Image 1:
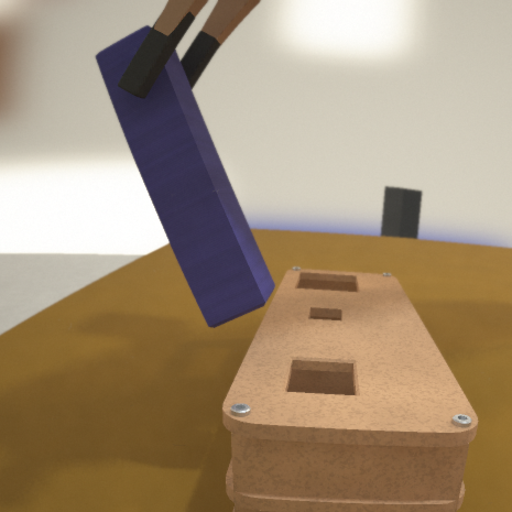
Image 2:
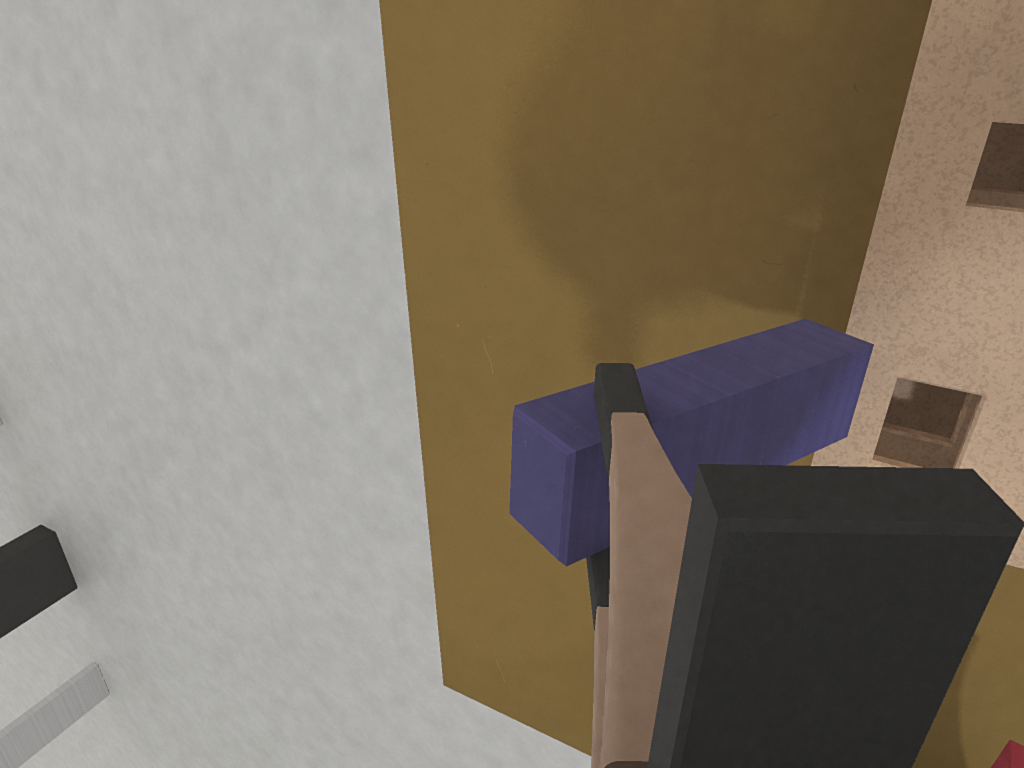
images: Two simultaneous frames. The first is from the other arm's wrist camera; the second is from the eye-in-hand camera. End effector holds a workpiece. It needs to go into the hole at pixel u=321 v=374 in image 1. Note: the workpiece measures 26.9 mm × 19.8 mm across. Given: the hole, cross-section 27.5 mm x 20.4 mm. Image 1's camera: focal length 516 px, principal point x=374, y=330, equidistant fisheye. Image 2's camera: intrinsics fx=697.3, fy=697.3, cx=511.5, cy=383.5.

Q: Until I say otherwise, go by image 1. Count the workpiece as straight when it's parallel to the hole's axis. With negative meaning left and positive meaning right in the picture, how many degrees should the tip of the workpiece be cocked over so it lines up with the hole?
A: -27°

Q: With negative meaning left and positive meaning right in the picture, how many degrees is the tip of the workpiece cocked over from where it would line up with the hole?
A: 27°

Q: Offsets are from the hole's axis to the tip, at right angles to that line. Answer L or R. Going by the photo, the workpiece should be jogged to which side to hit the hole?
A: R

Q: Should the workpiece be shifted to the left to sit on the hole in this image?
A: No

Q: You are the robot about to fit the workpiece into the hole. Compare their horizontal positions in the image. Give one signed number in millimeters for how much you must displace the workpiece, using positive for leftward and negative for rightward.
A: -25.1 mm

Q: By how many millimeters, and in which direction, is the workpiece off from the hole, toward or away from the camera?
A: 19.0 mm away from the camera

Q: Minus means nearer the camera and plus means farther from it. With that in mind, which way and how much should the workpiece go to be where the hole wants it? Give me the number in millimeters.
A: -19.0 mm
